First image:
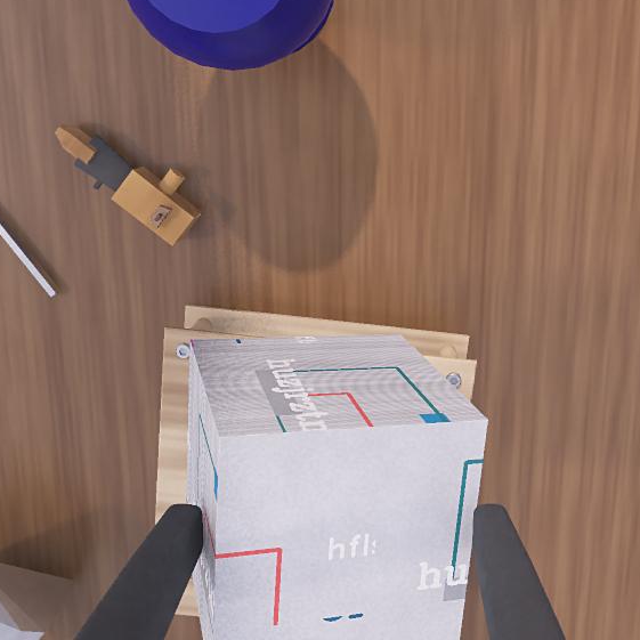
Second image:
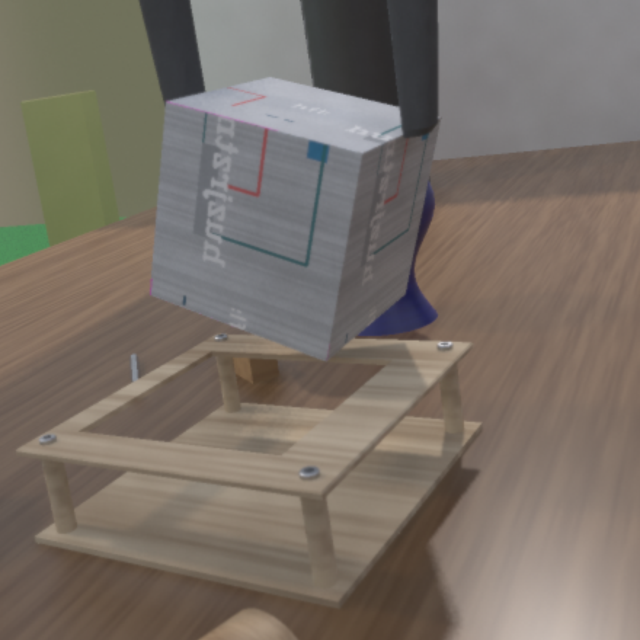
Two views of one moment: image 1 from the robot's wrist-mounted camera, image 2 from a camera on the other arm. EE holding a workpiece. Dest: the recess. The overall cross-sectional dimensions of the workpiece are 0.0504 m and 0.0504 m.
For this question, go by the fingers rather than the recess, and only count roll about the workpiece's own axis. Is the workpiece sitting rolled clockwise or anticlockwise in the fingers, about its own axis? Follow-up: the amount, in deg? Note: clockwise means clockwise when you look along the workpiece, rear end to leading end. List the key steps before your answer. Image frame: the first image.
Across its leading end, its midline runs from [187, 441] to [391, 428]
Square in the fingers, that would run from [187, 450] to [392, 420]
So it's rolled about 5° clockwise
So: Clockwise, 5°
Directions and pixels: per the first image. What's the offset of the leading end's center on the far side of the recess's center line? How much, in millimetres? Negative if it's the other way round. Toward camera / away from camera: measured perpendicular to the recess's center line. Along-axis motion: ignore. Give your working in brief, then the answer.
The first image: leading end at [294, 434], recess at [293, 496]
The second image: leading end at [282, 294], recess at [240, 394]
Let g be the gap along the axis, d the offset away from the first image's camera, and s the offset to the right in the first image
s ≈ -3.9 mm
In the first image it looks -14.2 mm out along the axis: 0.48 g + 0.88 d + 0.02 s = -14.2
In the second image it looks 24.0 mm out along the axis: 0.94 g - 0.24 d - 0.24 s = 24.0
Solving: g = 17.9 mm, d = -25.8 mm
So: -25.8
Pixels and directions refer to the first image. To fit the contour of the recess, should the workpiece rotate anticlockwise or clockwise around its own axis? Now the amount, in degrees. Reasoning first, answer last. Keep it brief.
Across its leading end, its midline runs from [187, 441] to [391, 428]
Matched to the recess, that would run from [187, 438] to [391, 431]
So it's rolled about 2° anticlockwise
So: Clockwise, 2°
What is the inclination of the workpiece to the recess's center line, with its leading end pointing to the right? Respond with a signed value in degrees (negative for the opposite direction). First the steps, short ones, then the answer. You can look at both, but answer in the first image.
Leading end at [294, 434]
50 mm back along its center line: [350, 550]
If it were straight, that would be at [262, 545]
The difference has a component of 87.1 px to the right
At about 5.37 px/mm, that's 87.1 / 5.37 = 16.2 mm
Its rear end leans asin(16.2 / 50) = 19° that way, so its leading end points to the left
So: -19
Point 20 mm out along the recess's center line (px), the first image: [284, 535]
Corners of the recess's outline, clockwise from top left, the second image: [77, 431], [211, 351], [392, 359], [281, 455]
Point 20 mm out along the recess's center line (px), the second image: [227, 317]
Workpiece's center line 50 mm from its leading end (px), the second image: [309, 110]
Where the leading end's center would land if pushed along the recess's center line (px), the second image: [292, 358]
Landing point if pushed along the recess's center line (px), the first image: [301, 407]
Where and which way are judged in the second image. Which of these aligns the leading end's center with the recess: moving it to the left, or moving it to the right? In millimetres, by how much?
Left, 14.7 mm
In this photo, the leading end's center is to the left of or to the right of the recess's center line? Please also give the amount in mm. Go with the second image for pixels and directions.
Right, 14.7 mm
